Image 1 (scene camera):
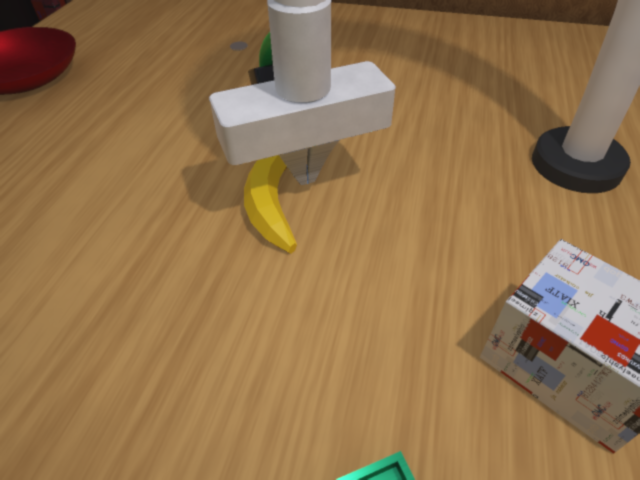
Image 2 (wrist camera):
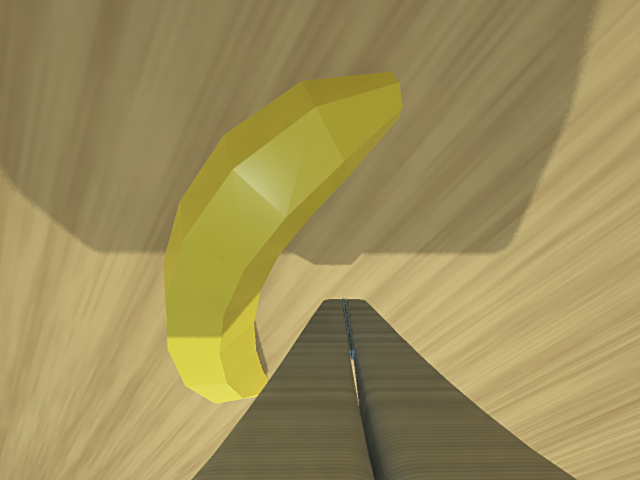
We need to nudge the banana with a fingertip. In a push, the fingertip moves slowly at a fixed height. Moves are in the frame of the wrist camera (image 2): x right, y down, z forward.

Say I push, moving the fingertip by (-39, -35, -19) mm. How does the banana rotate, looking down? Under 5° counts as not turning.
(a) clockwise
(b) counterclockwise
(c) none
b

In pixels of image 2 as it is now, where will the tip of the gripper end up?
(211, 194)

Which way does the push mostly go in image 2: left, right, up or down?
left

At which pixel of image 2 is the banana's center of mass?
(237, 281)

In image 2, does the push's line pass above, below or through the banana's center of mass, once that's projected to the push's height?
Above it

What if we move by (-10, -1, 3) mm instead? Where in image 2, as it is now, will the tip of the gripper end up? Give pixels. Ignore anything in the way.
(317, 298)

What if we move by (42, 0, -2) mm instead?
(464, 304)

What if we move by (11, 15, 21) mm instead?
(364, 325)

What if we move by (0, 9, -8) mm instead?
(346, 337)
